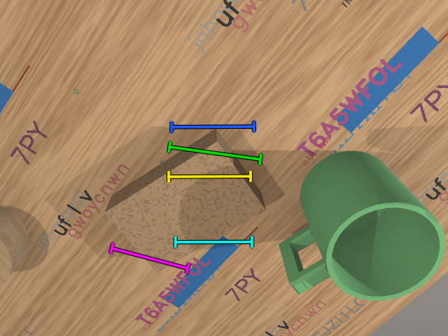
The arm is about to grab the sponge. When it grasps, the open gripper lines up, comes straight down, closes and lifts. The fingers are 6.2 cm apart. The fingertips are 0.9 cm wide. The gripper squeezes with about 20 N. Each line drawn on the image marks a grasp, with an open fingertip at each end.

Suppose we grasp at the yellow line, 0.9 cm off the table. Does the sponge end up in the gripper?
No
